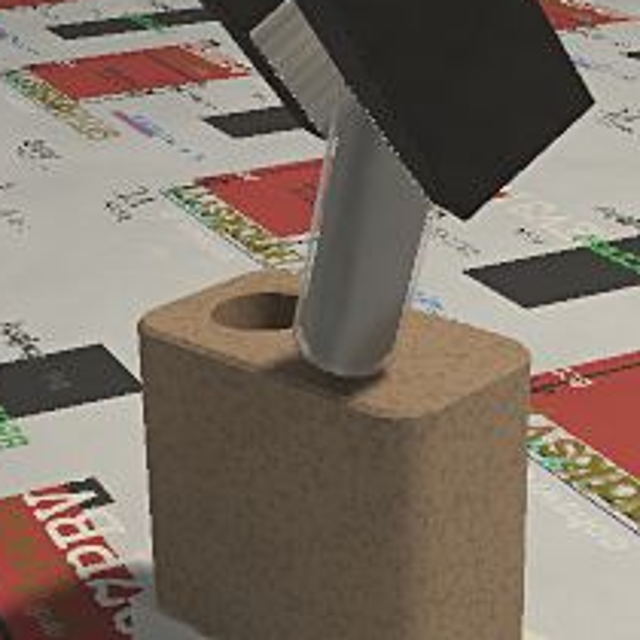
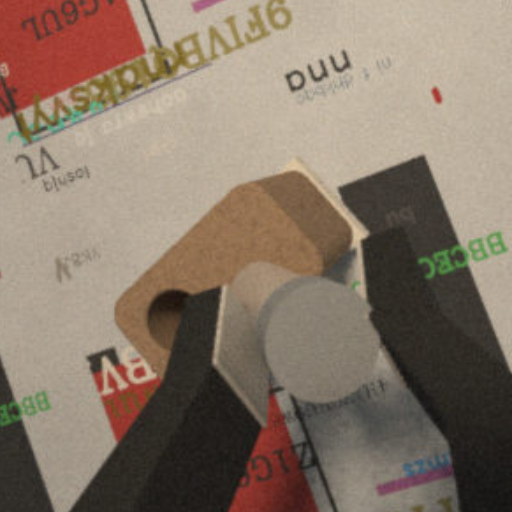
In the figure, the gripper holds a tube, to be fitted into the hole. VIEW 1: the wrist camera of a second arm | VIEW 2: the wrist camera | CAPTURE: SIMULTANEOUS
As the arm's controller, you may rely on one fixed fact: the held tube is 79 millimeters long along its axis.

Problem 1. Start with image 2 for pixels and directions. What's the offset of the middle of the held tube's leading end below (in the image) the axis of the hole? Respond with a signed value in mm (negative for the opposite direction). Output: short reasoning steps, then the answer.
Leading end at (260, 292), hole at (175, 322)
Gap along the axis ≈ 5.6 mm
Pushed straight in, it lands at (266, 288)
Its miss has a component of 39.3 px up in the image
Scale that way ≈ 3.24 px/mm
Offset = 39.3 / 3.24 = 12.1 mm
=> -12.1
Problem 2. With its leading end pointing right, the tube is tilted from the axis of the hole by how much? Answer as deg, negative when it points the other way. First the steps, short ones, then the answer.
Leading end at (260, 292)
50 mm back along its center line: (293, 317)
If it were straight, that would be at (196, 345)
The difference has a component of 90.0 px right
At about 4.27 px/mm, that's 90.0 / 4.27 = 21.1 mm
Its rear end leans asin(21.1 / 50) = 25° that way, so its leading end points left
=> -25
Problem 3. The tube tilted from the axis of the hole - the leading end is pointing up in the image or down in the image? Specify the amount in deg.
down, 7°
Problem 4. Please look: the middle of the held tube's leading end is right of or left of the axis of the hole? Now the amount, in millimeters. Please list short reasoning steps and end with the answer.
Leading end at (260, 292), hole at (175, 322)
Gap along the axis ≈ 5.6 mm
Pushed straight in, it lands at (266, 288)
Its miss has a component of 91.3 px right
Scale that way ≈ 3.09 px/mm
Offset = 91.3 / 3.09 = 29.5 mm
=> right, 29.5 mm
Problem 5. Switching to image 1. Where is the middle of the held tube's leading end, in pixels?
(346, 339)
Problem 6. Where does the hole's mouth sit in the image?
(264, 308)
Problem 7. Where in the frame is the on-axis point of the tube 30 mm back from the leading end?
(376, 205)
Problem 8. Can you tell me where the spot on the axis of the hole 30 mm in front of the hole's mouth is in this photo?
(258, 148)
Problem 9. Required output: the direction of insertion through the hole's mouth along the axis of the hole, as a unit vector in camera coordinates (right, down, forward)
[0.04, 0.92, 0.39]
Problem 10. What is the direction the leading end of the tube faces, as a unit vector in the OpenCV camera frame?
[-0.11, 0.67, 0.73]
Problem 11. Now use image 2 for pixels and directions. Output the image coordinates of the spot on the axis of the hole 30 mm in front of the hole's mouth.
(129, 353)
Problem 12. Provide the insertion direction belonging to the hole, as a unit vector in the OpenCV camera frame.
[0.21, -0.02, 0.98]
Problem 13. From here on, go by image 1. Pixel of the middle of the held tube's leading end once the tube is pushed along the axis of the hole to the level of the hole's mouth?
(347, 370)
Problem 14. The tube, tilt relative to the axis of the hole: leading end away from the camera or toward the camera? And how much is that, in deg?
away, 25°
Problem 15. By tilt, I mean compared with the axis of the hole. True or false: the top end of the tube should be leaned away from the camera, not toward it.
True
